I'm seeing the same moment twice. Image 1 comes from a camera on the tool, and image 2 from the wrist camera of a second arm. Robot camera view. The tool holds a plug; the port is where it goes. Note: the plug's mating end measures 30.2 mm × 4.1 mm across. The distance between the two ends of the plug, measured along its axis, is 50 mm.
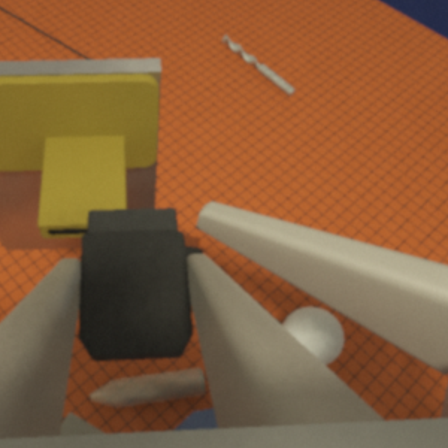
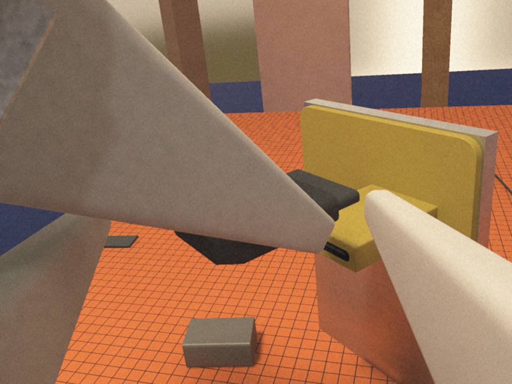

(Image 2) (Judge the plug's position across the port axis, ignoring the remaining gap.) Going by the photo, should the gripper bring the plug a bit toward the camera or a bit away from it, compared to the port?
A bit away from the camera, 38 mm.
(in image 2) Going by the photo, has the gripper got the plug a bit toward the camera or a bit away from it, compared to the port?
A bit toward the camera, 38 mm.
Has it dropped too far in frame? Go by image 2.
No
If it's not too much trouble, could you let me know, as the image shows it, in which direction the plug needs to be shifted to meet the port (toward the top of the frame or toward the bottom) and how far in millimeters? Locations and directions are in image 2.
Toward the bottom of the frame, 19 mm
